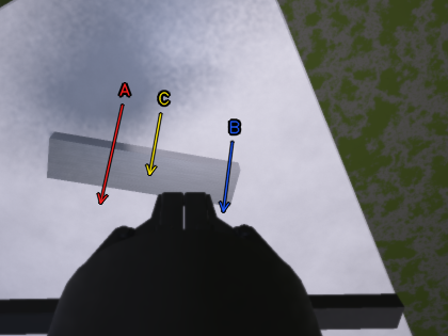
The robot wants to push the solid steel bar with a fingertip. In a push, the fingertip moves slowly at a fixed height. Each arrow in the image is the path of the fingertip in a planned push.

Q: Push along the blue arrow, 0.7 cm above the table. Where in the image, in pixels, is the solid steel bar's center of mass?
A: (144, 170)

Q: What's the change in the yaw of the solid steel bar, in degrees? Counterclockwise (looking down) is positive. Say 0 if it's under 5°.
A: -31
